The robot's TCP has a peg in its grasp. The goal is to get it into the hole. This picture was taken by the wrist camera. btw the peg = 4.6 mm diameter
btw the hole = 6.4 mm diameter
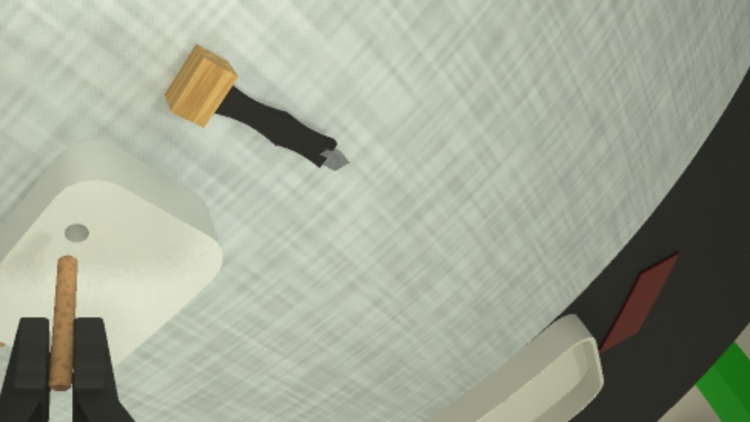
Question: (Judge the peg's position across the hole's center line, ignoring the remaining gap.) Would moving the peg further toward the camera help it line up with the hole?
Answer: No

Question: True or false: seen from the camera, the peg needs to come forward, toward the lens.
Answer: False

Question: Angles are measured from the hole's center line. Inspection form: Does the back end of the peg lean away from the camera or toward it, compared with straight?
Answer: The back end leans 11.5° away from the camera.

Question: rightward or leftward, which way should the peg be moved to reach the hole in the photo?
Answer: rightward

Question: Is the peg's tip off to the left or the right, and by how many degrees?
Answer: The right, 1.9°

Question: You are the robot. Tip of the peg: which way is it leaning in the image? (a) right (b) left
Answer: a

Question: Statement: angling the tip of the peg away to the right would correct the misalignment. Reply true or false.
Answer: false
